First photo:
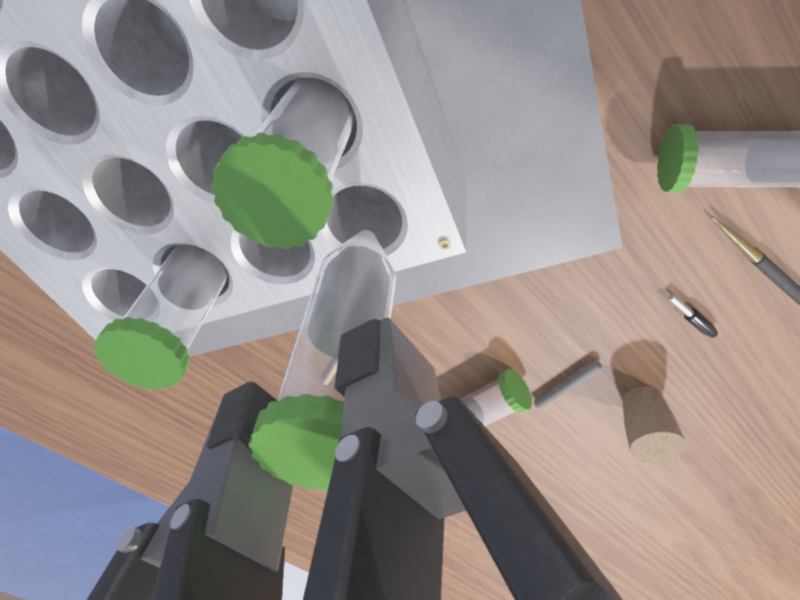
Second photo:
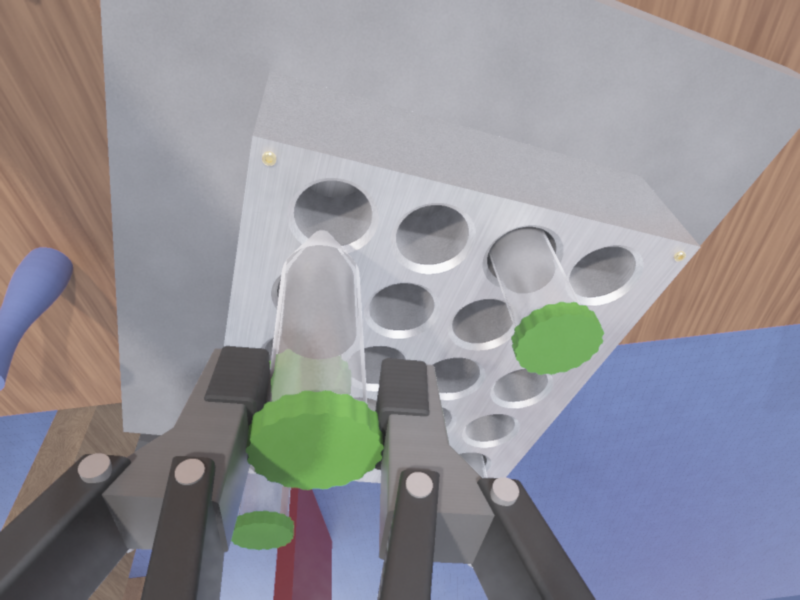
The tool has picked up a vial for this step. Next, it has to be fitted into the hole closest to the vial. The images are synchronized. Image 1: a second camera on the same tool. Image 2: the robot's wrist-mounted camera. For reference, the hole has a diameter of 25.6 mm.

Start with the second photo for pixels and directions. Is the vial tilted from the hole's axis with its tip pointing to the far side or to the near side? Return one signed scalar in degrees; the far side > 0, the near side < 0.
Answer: +1

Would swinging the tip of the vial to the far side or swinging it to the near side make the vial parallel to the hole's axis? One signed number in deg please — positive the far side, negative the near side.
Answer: -1

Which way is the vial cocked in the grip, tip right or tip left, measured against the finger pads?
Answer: Left

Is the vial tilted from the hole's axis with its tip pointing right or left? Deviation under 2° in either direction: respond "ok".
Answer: ok
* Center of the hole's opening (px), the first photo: [363, 223]
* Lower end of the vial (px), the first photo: [366, 237]
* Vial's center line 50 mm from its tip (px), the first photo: [339, 357]
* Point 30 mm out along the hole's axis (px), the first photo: [347, 279]
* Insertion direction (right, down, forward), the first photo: [0.09, -0.65, 0.75]
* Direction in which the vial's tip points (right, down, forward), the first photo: [0.08, -0.67, 0.74]
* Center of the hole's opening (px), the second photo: [333, 218]
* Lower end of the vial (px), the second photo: [322, 237]
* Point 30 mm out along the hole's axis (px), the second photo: [332, 277]
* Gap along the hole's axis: 10.8 mm
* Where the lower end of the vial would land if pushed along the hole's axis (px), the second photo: [322, 218]
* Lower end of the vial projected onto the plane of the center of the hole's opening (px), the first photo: [371, 219]

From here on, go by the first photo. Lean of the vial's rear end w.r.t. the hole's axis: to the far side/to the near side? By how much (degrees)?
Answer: Far side, 1°

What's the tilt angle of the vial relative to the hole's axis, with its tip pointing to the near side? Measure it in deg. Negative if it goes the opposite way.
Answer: +1
